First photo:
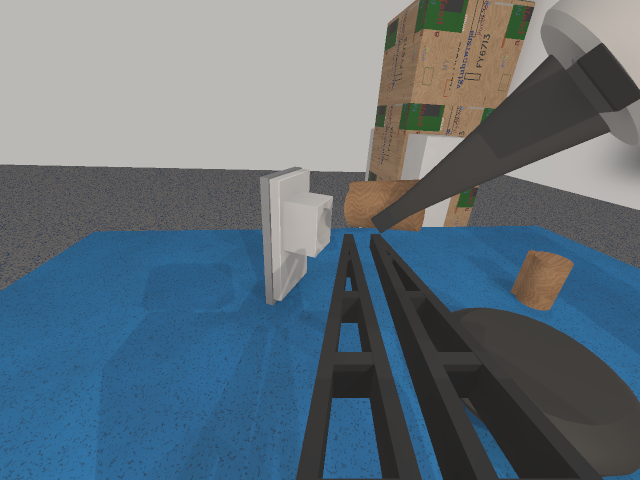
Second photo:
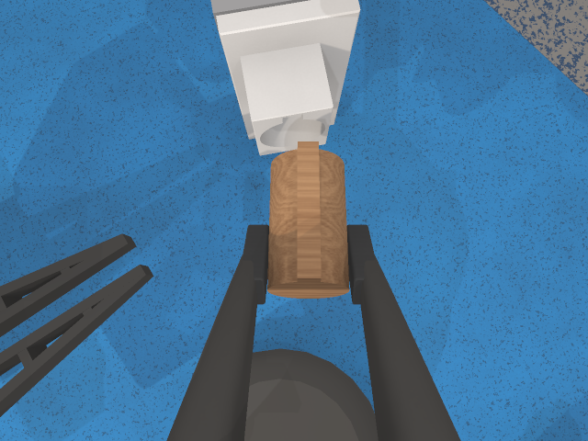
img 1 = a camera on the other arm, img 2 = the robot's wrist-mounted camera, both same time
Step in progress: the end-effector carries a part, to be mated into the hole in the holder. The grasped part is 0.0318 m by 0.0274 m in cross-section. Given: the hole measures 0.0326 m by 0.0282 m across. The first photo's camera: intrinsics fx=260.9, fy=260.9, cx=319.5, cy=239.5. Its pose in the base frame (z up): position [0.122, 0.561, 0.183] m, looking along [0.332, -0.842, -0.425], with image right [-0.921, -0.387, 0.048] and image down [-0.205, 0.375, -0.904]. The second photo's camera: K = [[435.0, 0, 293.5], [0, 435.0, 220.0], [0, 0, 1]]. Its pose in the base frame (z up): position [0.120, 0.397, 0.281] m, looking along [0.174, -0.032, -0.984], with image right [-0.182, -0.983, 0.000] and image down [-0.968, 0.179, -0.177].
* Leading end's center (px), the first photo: (353, 207)
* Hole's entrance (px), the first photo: (324, 226)
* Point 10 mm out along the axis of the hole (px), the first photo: (336, 228)
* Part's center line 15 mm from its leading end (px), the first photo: (372, 208)
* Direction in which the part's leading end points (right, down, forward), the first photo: [-0.83, -0.10, 0.55]
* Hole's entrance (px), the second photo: (292, 134)
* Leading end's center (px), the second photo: (307, 167)
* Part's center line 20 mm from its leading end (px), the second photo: (307, 216)
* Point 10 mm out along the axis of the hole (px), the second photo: (297, 156)
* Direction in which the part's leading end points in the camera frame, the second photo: [0.01, -0.93, 0.36]
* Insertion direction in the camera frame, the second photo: [-0.18, -0.97, 0.17]
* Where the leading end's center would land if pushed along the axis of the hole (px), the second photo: (297, 115)
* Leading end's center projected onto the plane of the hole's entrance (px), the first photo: (326, 203)
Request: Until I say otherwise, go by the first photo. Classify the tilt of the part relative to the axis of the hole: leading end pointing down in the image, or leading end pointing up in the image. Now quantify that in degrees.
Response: 6° down
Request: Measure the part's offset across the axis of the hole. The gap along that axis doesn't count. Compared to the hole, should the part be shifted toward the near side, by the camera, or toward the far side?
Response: Toward the far side, 5 mm.
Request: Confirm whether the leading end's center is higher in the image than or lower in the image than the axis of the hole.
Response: Higher
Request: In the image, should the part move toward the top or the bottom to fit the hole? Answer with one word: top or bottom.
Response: bottom
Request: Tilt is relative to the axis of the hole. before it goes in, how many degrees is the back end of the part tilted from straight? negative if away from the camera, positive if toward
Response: +14°
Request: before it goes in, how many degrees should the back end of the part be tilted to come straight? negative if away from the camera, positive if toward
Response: -14°
